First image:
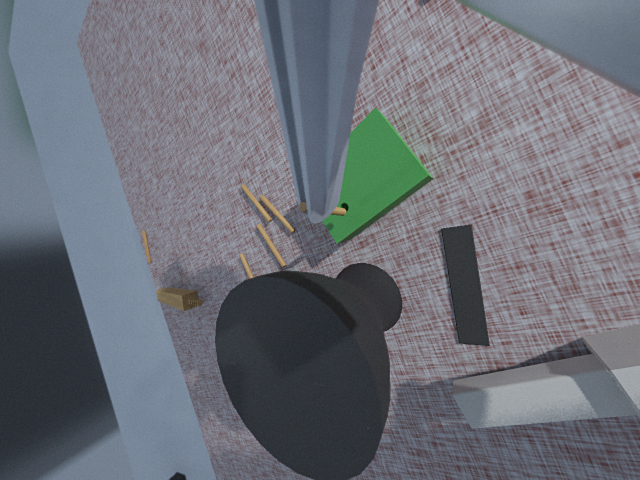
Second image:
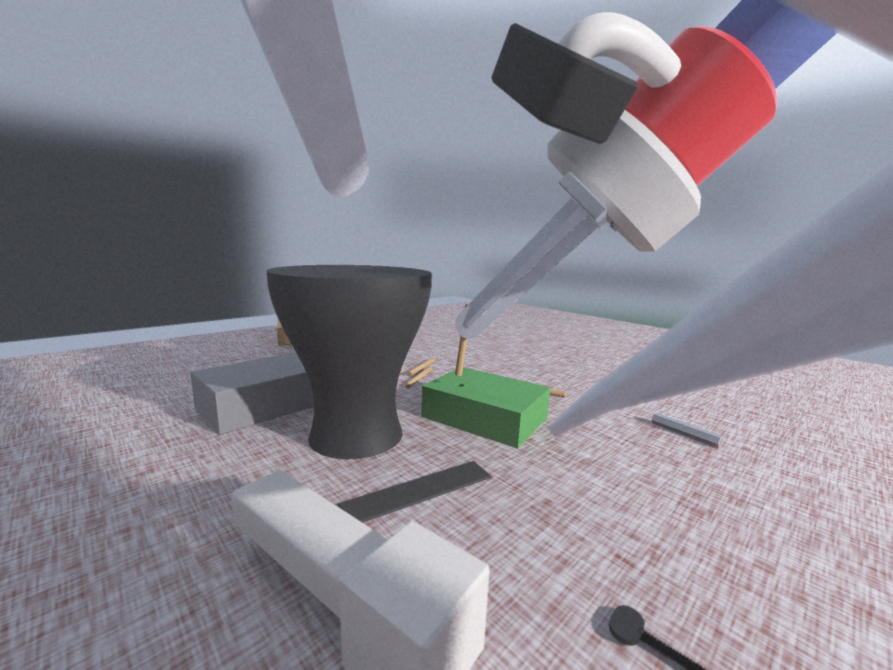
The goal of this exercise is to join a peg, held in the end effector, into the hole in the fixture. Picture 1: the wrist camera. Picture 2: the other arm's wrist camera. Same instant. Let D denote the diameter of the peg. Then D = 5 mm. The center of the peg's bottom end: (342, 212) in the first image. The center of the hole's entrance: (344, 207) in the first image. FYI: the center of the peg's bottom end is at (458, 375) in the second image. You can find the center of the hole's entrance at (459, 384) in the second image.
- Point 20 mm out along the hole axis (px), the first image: (330, 208)
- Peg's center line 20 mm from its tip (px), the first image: (329, 210)
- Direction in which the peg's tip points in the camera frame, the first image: [0.46, -0.05, 0.88]
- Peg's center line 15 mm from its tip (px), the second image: (461, 354)
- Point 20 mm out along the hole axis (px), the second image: (460, 357)
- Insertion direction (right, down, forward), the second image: [-0.03, 0.97, 0.24]
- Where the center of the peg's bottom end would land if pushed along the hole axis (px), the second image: (457, 387)
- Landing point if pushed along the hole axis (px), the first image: (348, 211)
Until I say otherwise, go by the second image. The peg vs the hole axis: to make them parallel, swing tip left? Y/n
No
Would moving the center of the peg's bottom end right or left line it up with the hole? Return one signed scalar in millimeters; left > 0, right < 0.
-1.2
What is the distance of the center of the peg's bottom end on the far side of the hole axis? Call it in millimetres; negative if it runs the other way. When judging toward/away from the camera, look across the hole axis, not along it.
-4.1
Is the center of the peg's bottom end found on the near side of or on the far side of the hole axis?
Near side
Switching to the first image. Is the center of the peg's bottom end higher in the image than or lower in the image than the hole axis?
Lower
